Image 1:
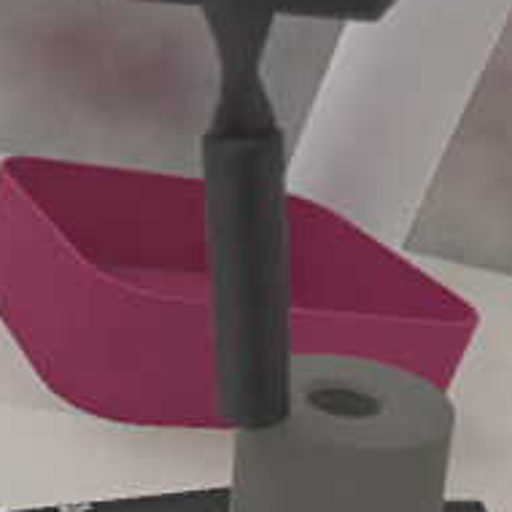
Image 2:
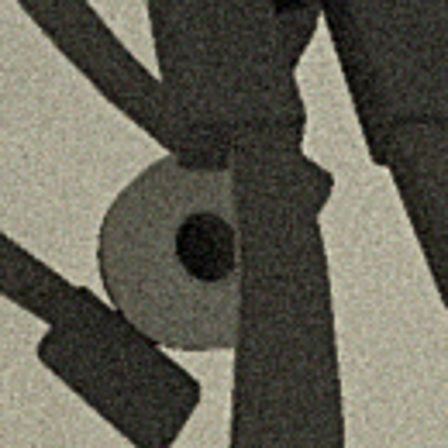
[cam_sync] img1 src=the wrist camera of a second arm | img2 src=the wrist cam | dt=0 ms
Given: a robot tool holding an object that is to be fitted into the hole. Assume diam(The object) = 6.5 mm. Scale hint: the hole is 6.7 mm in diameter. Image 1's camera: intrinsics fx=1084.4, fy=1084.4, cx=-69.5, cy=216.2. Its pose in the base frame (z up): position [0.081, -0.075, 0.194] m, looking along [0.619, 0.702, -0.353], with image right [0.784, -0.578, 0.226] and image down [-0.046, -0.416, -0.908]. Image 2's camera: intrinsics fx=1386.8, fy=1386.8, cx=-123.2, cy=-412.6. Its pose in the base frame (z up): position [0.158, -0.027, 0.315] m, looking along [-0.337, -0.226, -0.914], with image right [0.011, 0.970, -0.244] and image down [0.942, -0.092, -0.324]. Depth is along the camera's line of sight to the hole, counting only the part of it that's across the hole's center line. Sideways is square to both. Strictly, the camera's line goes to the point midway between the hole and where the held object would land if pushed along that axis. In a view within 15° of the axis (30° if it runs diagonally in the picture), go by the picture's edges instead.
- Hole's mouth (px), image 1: [343, 397]
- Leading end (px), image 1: [253, 413]
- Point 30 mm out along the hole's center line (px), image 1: [376, 84]
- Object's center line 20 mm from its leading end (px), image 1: [245, 214]
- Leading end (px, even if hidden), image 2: [221, 139]
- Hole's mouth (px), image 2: [208, 246]
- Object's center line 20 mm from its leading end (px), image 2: [251, 75]
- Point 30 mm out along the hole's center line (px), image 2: [263, 222]
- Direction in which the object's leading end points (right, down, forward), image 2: [0.05, 0.62, 0.78]
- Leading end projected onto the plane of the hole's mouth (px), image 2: [220, 140]
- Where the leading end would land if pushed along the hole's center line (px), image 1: [252, 421]

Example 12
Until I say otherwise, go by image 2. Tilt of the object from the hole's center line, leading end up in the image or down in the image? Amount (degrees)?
10° down

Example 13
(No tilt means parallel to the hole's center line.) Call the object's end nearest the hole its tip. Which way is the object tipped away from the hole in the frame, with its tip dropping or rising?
dropping

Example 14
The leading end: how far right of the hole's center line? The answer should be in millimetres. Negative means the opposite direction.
2.5

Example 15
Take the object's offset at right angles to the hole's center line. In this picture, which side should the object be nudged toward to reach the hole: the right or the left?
It should be nudged toward the left.

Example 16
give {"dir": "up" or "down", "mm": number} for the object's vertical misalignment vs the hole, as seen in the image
{"dir": "up", "mm": 10.4}

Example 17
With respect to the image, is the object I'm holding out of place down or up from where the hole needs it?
up
